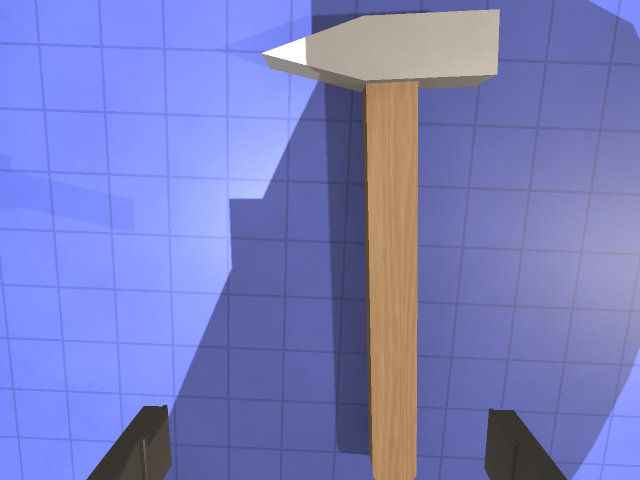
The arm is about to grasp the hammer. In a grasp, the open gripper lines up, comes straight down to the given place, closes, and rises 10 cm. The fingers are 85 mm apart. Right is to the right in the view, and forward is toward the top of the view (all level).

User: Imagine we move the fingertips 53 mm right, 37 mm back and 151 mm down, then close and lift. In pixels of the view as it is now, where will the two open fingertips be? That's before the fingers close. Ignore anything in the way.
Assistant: (343, 335) and (473, 336)

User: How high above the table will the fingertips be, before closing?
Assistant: 10 mm

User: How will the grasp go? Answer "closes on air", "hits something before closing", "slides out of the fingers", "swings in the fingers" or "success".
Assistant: swings in the fingers
